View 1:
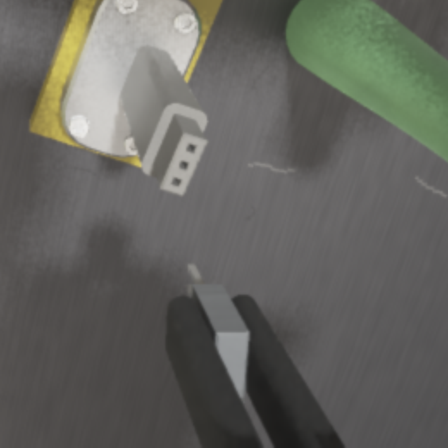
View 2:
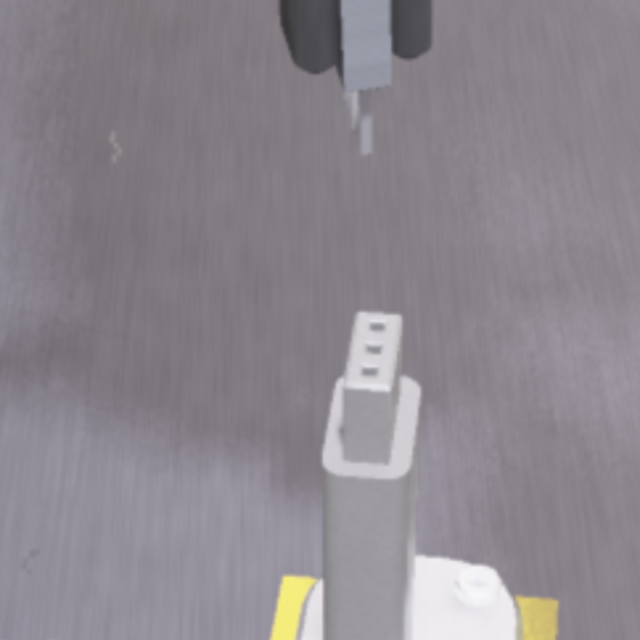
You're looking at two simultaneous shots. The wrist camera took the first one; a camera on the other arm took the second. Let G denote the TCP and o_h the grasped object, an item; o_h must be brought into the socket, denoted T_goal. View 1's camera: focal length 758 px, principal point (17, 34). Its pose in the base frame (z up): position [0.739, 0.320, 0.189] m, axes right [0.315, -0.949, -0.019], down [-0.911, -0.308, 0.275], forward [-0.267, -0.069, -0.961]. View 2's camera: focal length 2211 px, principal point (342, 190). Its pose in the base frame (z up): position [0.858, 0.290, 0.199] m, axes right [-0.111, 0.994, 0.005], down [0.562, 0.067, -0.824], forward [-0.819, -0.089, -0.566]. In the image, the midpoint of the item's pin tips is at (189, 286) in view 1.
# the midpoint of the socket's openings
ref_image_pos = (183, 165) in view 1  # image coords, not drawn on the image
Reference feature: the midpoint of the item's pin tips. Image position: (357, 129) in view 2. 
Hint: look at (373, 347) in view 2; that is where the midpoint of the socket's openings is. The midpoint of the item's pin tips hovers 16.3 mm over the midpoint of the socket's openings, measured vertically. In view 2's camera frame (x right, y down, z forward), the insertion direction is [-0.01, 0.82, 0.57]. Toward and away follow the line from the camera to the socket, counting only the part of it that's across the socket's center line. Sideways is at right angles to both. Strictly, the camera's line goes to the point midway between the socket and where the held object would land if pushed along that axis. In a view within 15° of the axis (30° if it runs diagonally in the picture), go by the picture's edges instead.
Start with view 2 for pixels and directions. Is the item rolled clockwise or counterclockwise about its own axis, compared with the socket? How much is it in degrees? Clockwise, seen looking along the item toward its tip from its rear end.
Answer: 19° counterclockwise
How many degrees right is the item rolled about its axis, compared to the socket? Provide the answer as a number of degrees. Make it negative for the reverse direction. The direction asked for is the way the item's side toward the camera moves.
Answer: 19
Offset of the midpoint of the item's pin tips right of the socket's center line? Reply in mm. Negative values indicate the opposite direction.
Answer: -1.8
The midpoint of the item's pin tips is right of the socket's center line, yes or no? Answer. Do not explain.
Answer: No
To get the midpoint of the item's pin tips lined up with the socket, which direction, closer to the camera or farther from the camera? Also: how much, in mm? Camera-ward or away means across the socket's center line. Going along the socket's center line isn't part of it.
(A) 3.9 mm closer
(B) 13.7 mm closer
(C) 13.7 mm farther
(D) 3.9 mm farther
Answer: B
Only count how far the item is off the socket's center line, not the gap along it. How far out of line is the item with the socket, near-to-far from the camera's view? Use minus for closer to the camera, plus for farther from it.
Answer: +13.7 mm
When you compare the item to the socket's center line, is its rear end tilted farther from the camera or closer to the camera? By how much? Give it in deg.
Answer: 5° closer
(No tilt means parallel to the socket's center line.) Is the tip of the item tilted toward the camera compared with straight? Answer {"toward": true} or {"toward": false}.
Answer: {"toward": false}
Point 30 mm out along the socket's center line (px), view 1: (224, 260)
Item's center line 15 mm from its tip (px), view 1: (216, 342)
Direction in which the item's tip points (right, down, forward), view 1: [-0.03, -0.21, 0.98]
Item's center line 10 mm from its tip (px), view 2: (354, 46)
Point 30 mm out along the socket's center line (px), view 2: (377, 84)
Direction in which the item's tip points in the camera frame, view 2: [0.03, 0.78, 0.63]
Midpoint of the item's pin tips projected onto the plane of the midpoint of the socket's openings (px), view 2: (356, 263)
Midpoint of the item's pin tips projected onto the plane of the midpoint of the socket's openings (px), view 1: (172, 234)
